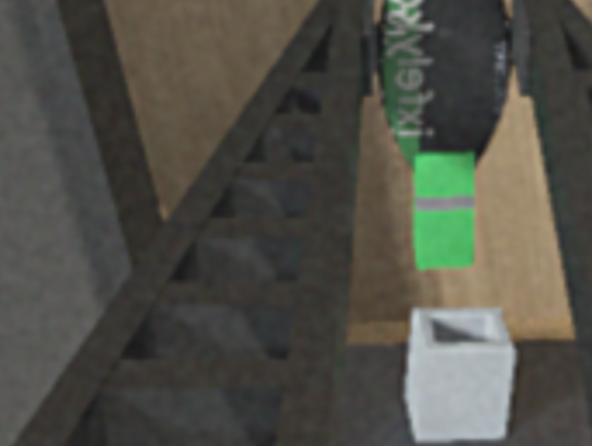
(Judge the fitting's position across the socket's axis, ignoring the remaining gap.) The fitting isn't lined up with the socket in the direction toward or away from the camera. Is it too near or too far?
Too far
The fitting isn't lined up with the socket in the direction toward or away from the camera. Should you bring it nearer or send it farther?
Nearer
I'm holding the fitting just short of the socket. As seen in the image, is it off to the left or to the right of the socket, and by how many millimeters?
To the left, 3 mm
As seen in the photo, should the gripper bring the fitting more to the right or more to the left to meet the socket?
It should bring it more to the right.
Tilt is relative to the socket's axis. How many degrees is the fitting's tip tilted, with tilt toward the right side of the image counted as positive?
5°
